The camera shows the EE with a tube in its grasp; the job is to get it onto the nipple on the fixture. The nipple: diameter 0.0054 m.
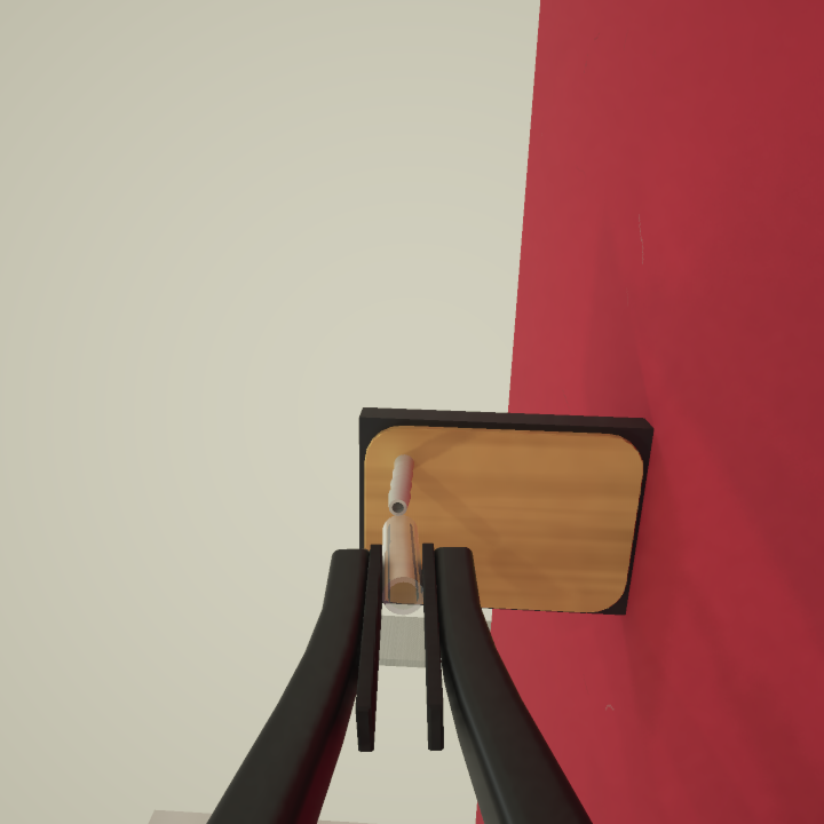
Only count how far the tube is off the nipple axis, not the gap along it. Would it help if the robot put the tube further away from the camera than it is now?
No
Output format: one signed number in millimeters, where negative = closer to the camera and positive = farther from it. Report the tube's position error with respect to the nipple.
5
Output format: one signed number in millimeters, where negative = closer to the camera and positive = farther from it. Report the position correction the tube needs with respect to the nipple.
-5
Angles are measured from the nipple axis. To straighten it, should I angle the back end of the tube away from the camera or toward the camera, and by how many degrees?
Away from the camera, 4 degrees
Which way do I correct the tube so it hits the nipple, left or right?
left
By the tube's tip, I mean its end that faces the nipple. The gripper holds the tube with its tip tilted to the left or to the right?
The tip is tilted to the left.
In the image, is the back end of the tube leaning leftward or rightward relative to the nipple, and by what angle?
Rightward, 4°
